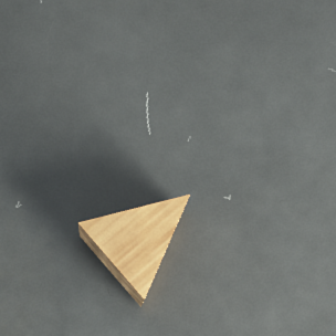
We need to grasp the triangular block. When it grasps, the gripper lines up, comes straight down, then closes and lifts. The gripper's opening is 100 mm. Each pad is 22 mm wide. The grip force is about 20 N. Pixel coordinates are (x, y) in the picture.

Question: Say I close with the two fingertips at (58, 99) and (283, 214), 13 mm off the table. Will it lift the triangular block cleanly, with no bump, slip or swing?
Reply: No
